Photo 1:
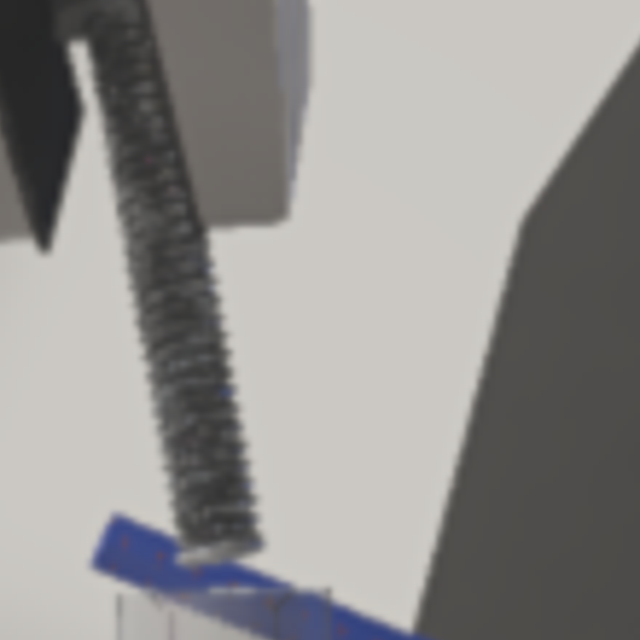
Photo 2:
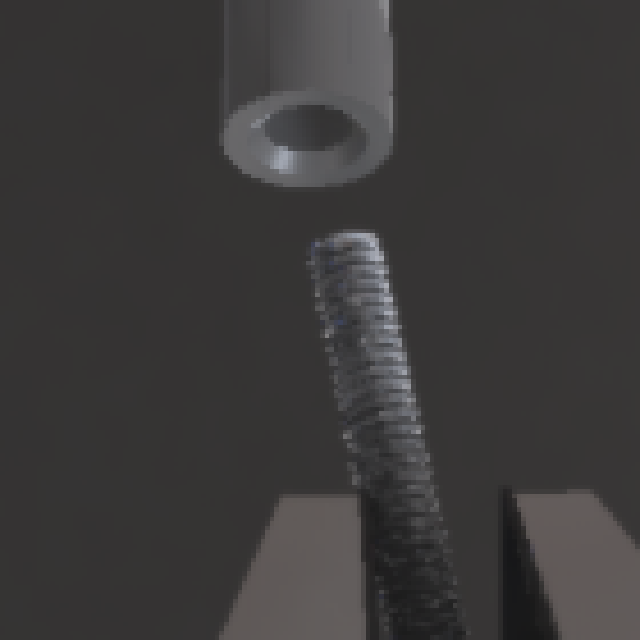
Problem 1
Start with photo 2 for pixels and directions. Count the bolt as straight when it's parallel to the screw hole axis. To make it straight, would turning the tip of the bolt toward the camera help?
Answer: No
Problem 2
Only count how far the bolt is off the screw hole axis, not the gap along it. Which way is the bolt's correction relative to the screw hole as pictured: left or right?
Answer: Left
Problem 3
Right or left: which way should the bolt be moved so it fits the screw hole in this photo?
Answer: left
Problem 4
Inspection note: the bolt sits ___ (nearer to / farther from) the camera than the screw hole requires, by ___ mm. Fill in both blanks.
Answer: Farther from, 12 mm
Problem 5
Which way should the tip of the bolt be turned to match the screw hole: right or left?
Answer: Right
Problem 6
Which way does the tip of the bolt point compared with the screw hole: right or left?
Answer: Left
